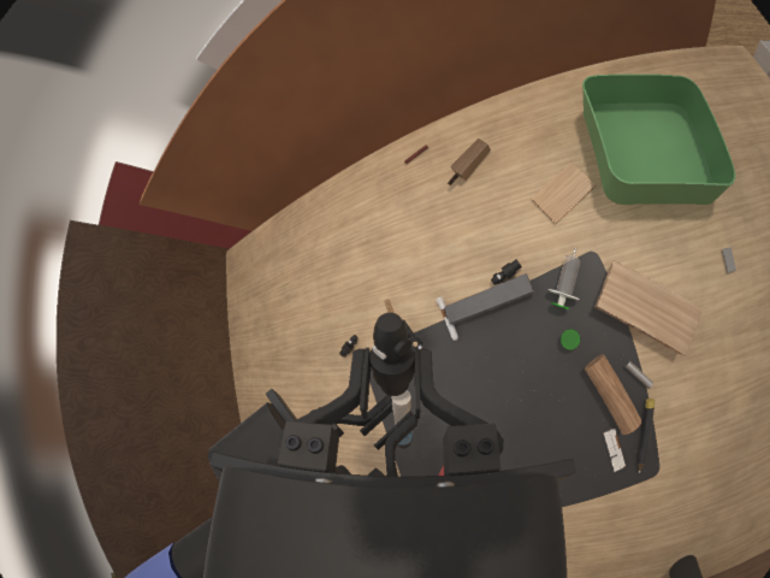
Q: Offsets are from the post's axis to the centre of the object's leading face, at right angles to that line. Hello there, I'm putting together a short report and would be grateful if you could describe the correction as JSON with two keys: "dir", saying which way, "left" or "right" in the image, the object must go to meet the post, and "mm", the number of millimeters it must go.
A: {"dir": "right", "mm": 3}

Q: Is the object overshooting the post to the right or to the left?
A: left

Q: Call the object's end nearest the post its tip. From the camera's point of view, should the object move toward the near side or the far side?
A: Toward the near side.

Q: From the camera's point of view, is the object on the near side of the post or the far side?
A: The far side.
